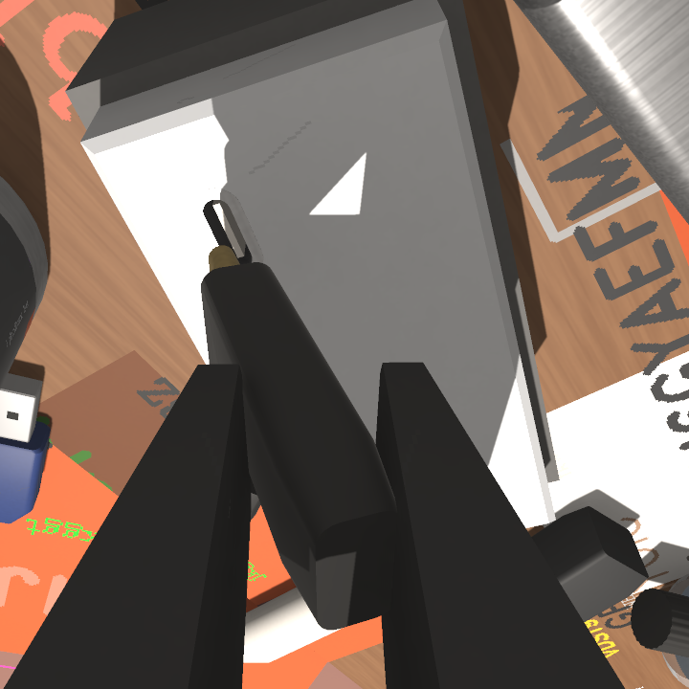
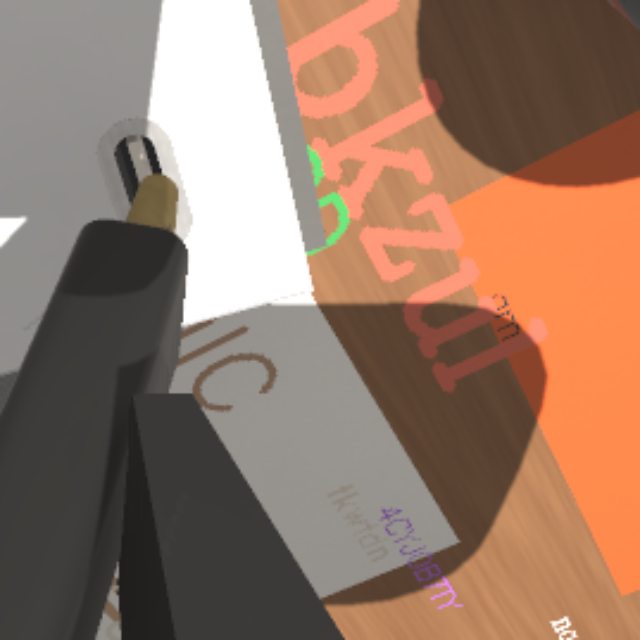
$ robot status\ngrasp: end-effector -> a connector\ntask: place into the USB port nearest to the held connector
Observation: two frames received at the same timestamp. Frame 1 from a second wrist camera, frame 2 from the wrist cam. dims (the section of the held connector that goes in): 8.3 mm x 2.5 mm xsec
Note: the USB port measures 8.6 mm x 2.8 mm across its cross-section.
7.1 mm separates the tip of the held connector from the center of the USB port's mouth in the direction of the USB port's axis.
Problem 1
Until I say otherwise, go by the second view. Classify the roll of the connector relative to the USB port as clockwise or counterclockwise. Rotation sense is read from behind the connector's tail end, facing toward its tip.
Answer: clockwise

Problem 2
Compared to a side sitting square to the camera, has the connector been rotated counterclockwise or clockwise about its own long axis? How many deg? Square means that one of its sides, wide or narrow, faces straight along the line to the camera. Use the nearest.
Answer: counterclockwise, 13°

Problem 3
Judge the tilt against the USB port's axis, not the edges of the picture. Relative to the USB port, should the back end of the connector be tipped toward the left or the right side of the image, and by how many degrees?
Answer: Toward the right side, 18 degrees

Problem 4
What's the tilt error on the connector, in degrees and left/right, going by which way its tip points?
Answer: 18° right

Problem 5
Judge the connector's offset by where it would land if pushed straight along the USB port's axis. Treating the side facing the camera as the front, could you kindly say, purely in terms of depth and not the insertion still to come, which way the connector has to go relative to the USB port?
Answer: Toward the back

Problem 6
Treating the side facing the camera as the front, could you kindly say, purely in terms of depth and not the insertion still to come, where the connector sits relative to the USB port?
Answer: In front of it

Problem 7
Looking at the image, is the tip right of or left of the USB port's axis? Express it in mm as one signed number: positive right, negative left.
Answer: 0.3

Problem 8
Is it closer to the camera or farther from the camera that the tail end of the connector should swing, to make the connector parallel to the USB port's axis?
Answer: closer

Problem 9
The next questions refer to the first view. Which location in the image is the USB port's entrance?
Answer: (228,235)

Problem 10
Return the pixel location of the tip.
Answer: (223,283)

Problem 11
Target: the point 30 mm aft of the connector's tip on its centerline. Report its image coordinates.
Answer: (318,486)

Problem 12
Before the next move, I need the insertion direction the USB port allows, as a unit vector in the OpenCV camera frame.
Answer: [-0.04, -0.62, 0.78]

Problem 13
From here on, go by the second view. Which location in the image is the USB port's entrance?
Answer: (146,188)

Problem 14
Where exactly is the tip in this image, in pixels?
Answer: (156,226)

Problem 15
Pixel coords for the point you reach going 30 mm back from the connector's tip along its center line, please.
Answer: (19,606)

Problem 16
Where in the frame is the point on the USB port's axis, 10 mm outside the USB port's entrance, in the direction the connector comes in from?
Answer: (160,266)

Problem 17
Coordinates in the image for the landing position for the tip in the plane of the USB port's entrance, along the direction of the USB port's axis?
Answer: (146,172)

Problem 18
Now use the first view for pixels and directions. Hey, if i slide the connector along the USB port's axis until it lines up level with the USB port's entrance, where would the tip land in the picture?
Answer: (229,245)
